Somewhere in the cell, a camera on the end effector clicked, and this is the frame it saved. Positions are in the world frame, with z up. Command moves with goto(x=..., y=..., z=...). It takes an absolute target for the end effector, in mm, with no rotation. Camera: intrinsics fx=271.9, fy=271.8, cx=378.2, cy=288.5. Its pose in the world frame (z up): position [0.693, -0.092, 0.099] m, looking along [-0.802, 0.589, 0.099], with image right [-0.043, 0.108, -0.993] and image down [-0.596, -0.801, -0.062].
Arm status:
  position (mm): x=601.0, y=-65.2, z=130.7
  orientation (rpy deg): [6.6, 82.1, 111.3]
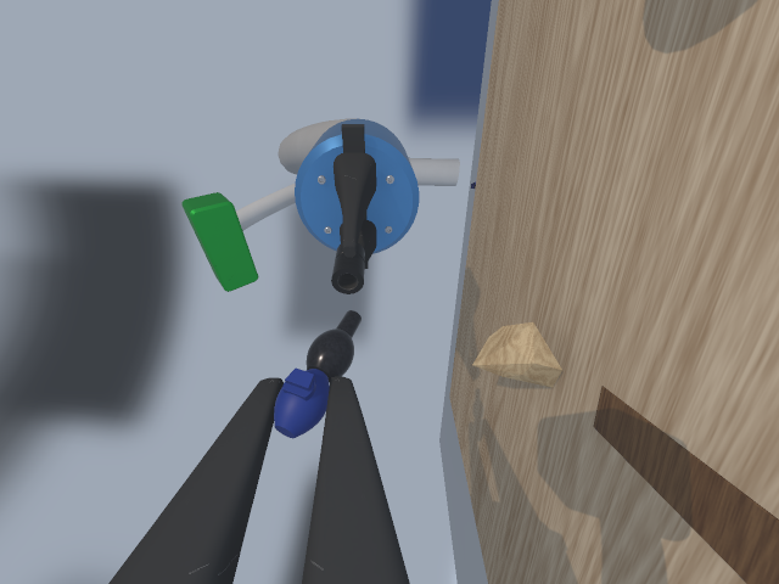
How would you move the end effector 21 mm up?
goto(x=601.0, y=-65.2, z=151.7)
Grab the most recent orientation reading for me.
[6.6, 82.1, 111.3]
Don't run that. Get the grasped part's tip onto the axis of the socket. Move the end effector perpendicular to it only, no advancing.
goto(x=611.6, y=-62.9, z=133.1)
